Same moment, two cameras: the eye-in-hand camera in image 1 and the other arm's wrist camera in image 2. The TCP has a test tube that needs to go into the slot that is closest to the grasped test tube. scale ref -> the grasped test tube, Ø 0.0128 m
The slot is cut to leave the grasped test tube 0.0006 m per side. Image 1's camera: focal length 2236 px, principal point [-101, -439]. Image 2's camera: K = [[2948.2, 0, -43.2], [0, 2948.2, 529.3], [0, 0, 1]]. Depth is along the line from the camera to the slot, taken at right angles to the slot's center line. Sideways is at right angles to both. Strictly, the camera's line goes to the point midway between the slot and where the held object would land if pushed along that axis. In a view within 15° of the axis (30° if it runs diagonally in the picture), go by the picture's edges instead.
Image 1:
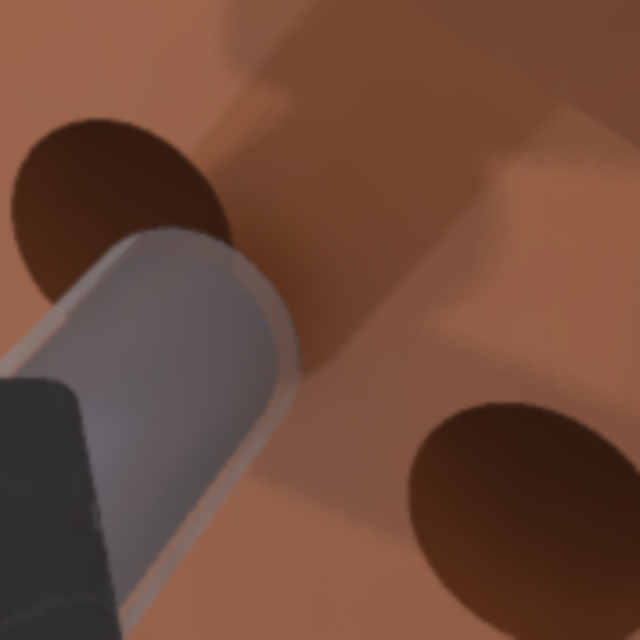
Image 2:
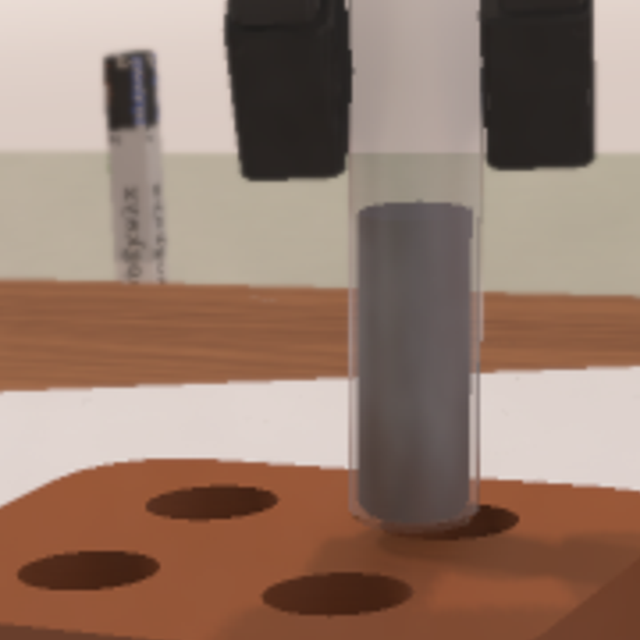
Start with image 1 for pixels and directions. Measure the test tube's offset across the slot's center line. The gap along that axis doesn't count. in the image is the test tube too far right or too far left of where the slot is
too far right
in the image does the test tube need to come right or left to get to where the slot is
left
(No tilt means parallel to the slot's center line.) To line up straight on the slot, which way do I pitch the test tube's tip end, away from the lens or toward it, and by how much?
Toward the lens, 2°
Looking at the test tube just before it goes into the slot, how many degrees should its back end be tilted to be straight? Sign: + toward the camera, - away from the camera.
-2°
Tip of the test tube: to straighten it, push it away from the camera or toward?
Toward
